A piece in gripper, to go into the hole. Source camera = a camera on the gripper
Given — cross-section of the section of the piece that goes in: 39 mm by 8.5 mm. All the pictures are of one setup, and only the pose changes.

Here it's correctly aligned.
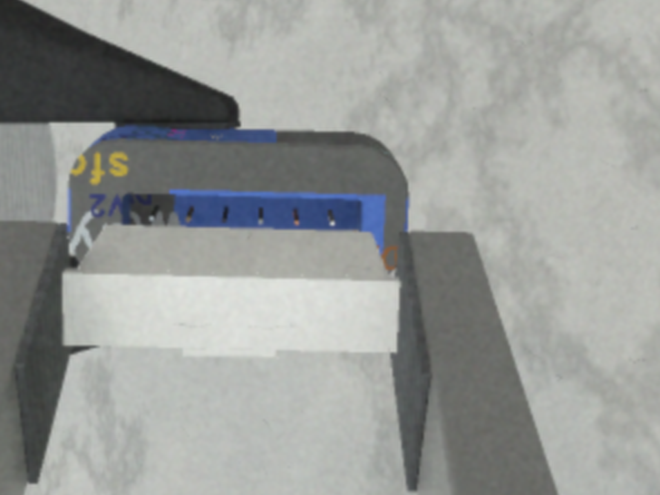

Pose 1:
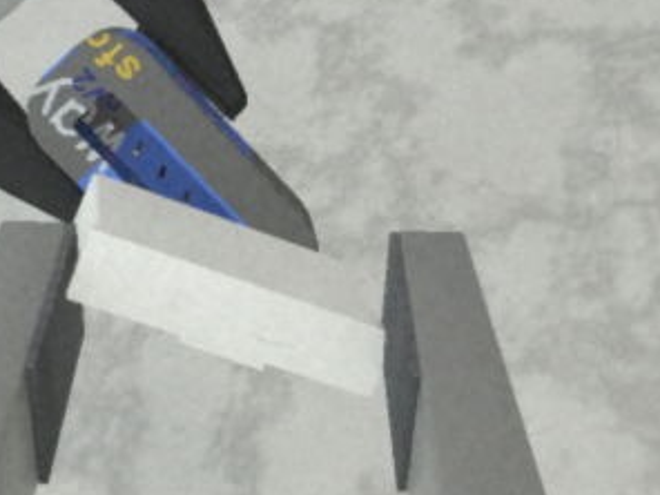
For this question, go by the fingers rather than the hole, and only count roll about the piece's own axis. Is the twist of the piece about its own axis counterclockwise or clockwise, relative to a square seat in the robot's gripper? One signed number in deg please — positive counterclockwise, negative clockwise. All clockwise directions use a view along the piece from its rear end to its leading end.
-22
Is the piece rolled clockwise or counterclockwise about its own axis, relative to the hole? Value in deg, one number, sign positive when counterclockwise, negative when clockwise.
25
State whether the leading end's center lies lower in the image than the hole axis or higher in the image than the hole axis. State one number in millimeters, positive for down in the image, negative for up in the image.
1.5

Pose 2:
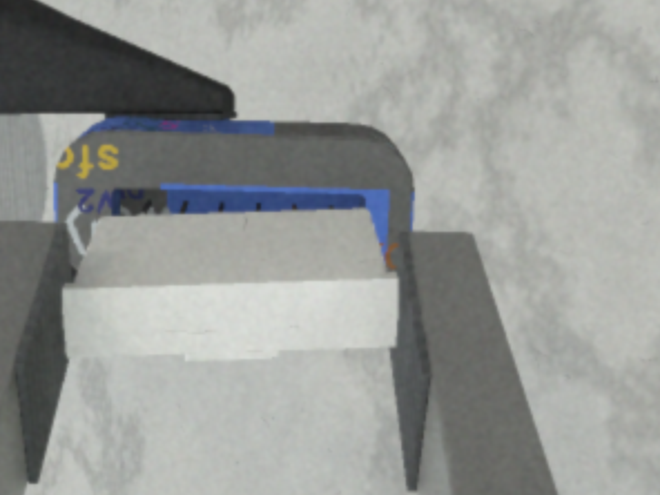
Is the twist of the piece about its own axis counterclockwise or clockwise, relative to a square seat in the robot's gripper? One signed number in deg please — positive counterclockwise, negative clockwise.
3
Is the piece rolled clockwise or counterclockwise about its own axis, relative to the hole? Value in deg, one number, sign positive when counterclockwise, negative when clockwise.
3
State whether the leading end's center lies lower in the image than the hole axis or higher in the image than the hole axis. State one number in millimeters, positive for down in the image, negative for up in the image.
0.2

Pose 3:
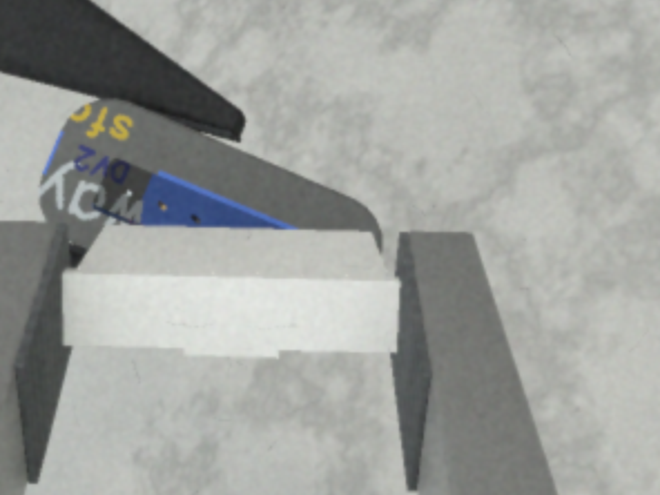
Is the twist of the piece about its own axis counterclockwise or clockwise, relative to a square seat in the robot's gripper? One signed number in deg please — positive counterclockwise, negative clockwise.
0
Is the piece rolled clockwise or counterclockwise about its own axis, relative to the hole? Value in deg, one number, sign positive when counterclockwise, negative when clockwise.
22
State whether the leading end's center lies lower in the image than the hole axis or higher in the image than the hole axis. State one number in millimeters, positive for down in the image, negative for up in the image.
2.1
